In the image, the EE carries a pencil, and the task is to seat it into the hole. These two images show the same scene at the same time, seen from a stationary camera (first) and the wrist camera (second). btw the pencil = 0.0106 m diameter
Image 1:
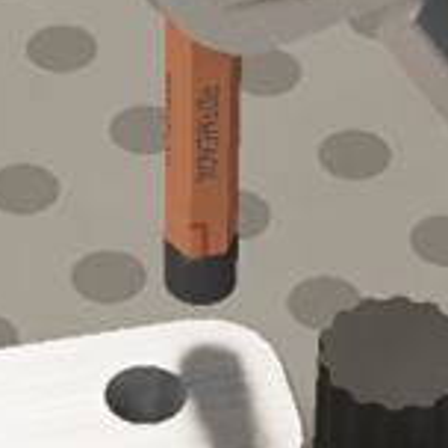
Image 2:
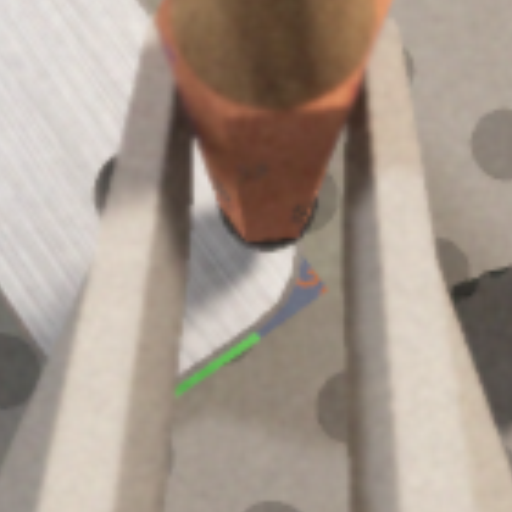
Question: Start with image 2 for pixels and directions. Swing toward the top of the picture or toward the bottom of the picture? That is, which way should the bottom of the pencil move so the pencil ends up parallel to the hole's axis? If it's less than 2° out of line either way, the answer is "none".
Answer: none

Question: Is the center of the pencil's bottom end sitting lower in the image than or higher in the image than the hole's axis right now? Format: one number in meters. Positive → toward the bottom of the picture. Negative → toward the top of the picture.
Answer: +0.002

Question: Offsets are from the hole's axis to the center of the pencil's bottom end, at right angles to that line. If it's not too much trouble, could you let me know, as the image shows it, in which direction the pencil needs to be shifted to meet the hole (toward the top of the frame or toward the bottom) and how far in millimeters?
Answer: Toward the top of the frame, 2 mm

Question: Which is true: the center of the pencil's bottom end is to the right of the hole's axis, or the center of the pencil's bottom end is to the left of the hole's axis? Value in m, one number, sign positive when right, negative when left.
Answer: +0.014

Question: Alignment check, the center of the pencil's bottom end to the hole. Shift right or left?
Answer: Left

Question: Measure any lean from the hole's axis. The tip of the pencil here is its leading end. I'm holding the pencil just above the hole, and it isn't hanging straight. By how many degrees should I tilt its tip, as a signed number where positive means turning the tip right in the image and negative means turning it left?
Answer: -2°
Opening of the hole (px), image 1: [145, 395]
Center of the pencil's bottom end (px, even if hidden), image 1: [200, 283]
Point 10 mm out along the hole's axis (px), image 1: [145, 346]
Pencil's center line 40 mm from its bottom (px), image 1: [203, 81]
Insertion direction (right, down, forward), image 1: [0.02, 0.69, 0.73]
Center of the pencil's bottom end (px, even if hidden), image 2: [267, 206]
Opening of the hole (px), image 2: [143, 194]
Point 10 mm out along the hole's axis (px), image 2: [138, 183]
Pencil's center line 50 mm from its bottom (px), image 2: [269, 135]
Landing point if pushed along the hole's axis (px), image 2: [263, 215]
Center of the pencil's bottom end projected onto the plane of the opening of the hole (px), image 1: [199, 333]

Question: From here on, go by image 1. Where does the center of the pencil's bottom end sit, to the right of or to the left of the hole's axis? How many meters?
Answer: Right, 0.008 m

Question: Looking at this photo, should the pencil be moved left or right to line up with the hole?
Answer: It should be moved left.
